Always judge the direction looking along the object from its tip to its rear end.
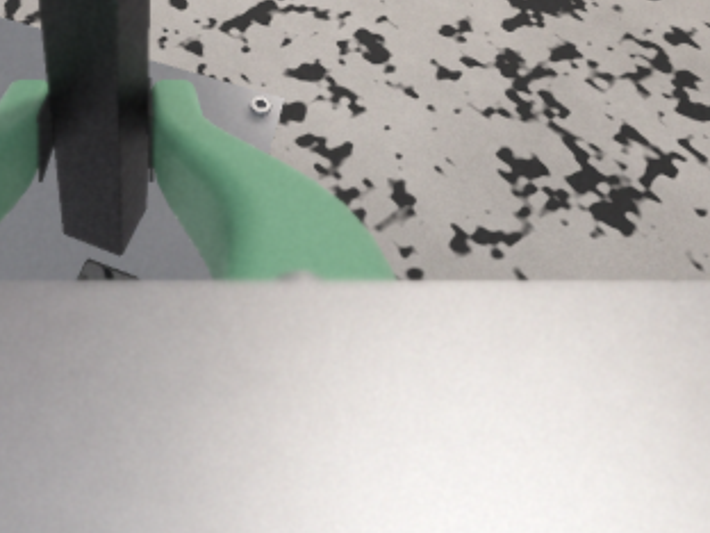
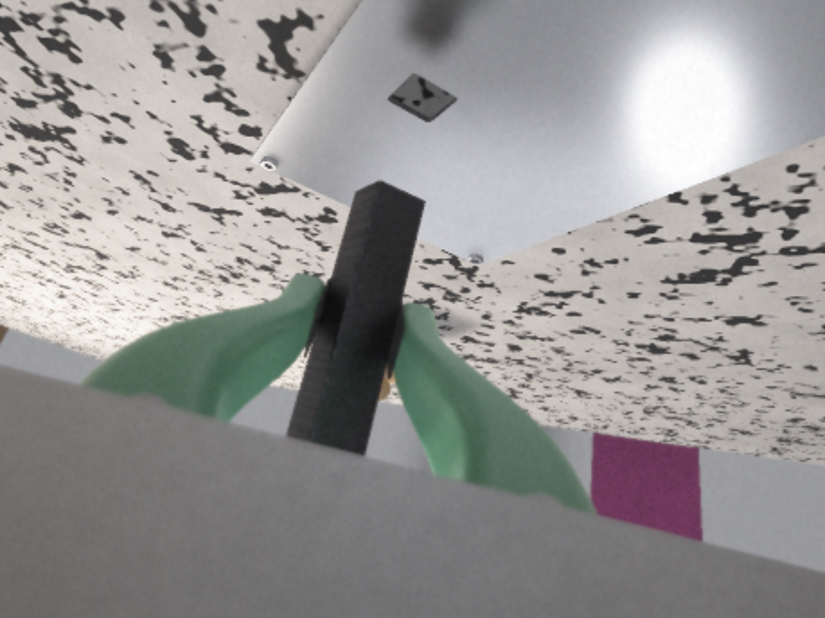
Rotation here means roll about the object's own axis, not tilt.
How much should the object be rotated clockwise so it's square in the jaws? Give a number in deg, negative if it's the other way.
23.4
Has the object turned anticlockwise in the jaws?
Yes
